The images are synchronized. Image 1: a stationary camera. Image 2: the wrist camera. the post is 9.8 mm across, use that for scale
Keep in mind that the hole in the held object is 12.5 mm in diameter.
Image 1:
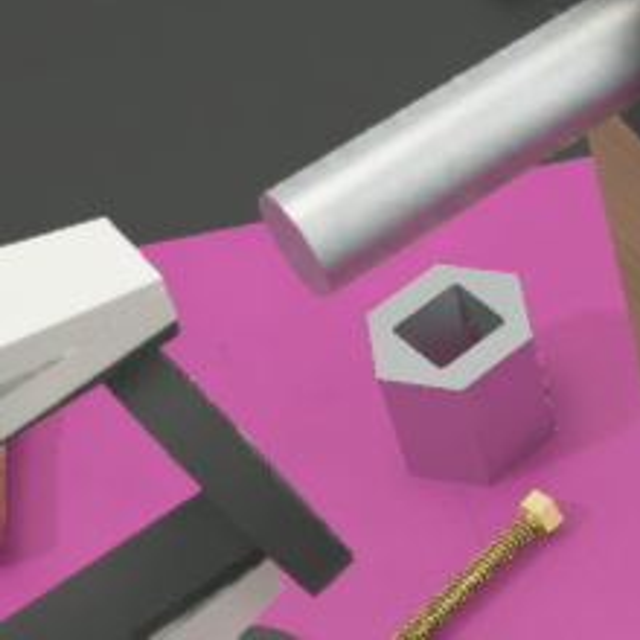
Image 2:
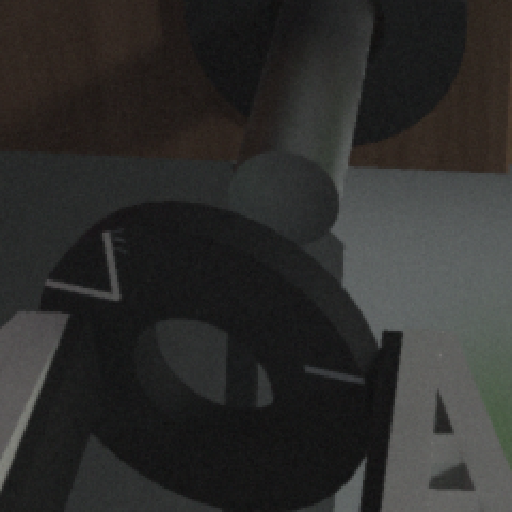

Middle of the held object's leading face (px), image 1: (223, 417)
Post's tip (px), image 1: (293, 246)
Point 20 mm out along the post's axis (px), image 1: (66, 386)
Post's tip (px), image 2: (284, 200)
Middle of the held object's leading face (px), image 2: (223, 351)
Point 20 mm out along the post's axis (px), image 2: (251, 339)
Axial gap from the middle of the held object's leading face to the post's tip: 12.0 mm
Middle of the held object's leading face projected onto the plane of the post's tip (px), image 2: (244, 270)
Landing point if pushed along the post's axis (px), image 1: (356, 331)
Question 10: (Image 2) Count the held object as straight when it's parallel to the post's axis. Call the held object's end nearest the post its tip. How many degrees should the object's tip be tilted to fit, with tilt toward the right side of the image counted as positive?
-15°
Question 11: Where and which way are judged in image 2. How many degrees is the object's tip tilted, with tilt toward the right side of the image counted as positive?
15°
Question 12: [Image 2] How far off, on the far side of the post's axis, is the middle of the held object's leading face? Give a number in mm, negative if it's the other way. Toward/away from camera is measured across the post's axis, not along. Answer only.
8.5
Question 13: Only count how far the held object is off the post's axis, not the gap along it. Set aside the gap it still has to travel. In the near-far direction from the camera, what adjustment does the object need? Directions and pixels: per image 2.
Move it nearer the camera.
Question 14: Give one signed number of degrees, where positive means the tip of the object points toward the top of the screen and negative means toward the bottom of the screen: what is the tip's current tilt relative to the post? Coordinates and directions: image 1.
11
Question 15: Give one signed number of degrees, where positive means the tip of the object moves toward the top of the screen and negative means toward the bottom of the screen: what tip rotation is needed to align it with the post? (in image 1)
-11
